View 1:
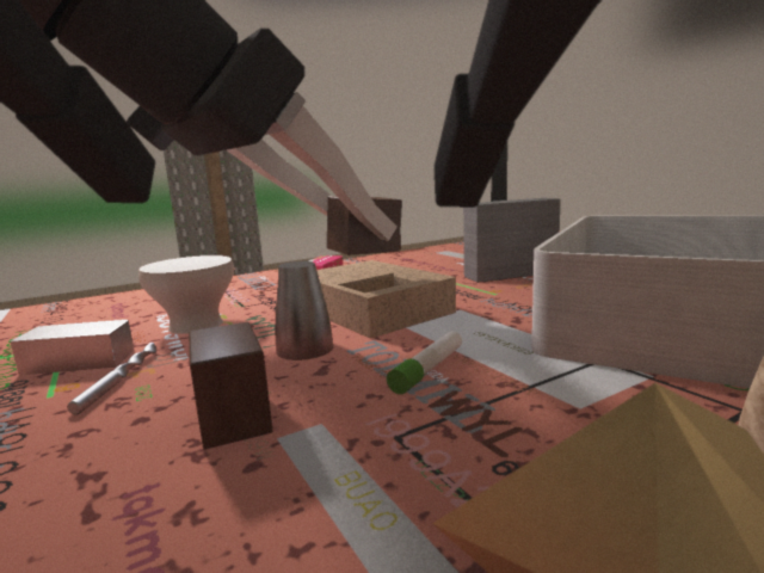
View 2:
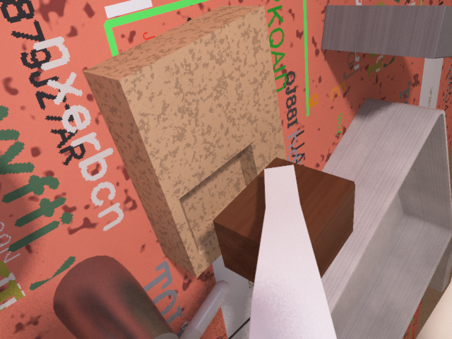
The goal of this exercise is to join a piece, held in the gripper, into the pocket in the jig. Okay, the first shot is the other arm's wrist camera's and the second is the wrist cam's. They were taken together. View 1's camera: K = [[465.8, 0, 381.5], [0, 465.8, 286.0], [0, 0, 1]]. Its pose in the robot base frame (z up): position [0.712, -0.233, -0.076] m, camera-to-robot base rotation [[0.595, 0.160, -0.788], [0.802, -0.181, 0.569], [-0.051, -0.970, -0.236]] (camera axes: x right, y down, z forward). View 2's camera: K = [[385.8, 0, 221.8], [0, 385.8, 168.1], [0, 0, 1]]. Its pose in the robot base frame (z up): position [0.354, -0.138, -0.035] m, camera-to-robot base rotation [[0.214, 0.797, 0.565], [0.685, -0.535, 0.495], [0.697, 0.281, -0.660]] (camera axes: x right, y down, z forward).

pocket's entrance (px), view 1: [380, 282]
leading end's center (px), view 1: [362, 250]
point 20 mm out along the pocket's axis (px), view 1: [379, 252]
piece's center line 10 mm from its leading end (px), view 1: [363, 235]
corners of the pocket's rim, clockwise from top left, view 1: [340, 284], [393, 273], [420, 279], [365, 292]
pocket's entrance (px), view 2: [228, 196]
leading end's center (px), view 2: [249, 210]
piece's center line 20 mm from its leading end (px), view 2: [293, 228]
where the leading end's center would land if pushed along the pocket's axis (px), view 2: [212, 192]
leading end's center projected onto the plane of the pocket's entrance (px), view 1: [364, 282]

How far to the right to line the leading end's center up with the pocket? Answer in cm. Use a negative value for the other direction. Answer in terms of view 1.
1.07

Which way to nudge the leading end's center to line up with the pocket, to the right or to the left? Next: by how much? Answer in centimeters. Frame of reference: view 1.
1.07 cm right

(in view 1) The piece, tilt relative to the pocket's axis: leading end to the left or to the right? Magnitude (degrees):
6° left

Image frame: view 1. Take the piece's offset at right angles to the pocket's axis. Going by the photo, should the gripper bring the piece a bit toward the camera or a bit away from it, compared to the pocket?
A bit toward the camera, 2.1 mm.

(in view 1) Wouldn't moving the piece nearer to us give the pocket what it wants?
Yes

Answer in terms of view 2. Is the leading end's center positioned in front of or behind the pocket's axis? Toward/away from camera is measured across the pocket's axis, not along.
in front

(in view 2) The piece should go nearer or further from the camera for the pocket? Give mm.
Further, 10.8 mm.
